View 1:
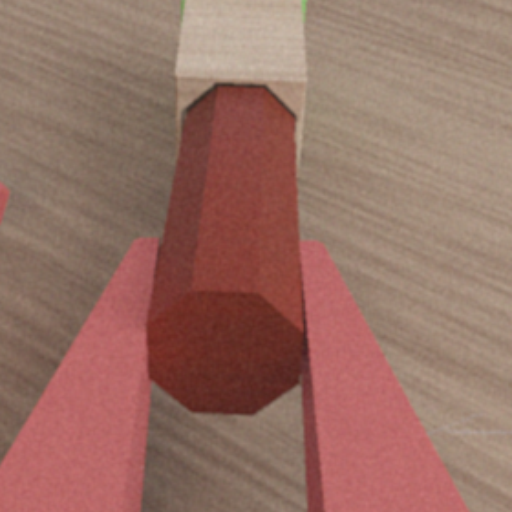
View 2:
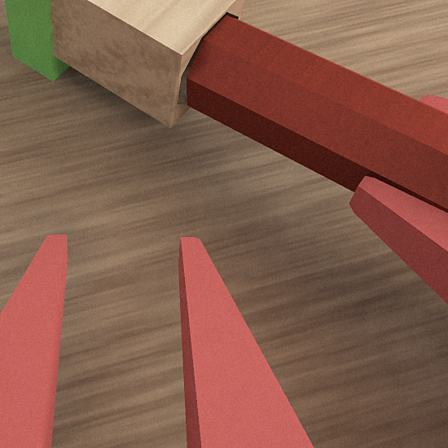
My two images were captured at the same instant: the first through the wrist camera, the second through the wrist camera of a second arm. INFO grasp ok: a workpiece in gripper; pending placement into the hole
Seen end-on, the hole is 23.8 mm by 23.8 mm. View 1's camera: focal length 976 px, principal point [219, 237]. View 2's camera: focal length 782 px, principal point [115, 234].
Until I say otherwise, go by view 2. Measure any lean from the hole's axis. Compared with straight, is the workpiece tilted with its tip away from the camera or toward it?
It's tilted with its tip away from the camera.

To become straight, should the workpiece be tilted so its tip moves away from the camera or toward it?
It should be tilted so its tip moves toward the camera.

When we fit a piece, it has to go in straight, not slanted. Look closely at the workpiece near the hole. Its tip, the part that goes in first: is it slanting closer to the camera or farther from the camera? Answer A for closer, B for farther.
B

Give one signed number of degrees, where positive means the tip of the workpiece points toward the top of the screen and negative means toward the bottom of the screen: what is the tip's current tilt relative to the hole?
-3.8

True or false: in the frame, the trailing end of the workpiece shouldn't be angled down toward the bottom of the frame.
False

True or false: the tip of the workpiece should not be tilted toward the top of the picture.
False
